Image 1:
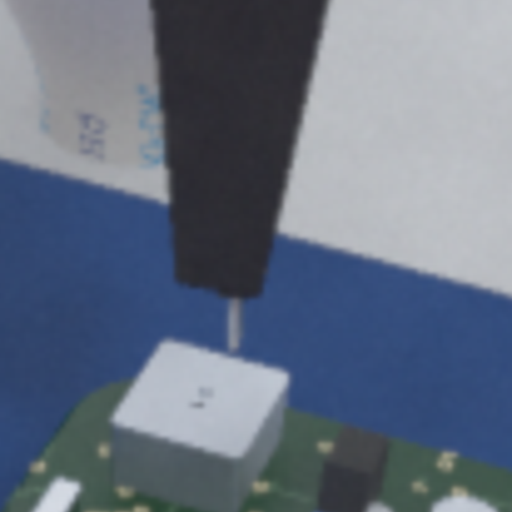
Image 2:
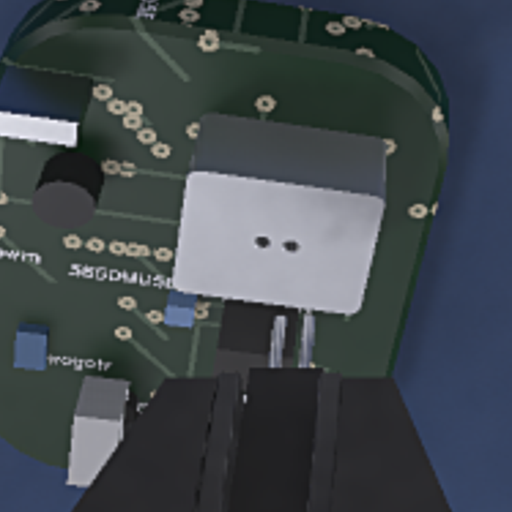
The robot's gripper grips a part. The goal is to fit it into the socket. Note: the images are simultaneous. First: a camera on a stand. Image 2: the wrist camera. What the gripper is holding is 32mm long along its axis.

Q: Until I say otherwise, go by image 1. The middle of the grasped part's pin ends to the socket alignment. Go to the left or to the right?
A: Left

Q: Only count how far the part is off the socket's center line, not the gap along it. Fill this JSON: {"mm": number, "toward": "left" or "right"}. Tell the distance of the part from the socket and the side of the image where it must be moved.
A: {"mm": 2.9, "toward": "left"}

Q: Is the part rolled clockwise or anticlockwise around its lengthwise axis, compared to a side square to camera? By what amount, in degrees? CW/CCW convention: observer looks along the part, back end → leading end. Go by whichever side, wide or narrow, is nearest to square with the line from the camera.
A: Hard to tell from this view: somewhere between 45° clockwise and 16° anticlockwise. A closer look or another angle would help.

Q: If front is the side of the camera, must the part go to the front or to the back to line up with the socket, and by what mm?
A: To the front, 1.9 mm.
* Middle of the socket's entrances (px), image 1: (201, 397)
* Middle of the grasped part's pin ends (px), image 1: (234, 341)
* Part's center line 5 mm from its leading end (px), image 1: (236, 301)
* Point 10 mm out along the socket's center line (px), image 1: (209, 319)
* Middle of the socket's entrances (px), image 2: (276, 245)
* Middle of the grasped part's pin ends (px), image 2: (295, 319)
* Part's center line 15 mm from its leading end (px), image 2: (278, 457)
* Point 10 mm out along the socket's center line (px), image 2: (264, 329)
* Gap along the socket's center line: 6.3 mm
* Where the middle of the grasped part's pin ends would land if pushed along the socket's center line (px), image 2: (301, 266)
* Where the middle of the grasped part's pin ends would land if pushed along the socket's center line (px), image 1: (228, 391)

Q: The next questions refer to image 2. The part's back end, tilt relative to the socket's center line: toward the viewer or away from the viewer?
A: Toward
